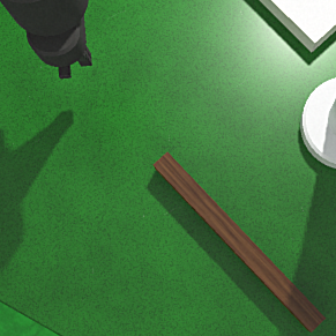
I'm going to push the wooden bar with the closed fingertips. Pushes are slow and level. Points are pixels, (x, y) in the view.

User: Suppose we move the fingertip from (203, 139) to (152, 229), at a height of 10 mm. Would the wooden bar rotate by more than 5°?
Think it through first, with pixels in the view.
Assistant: In the view, it goes mostly down.
The center of mass is at (237, 241).
The push's line passes left of the center of mass.
Pushing down, left of the center of mass, turns it counterclockwise.
Answer: Yes.
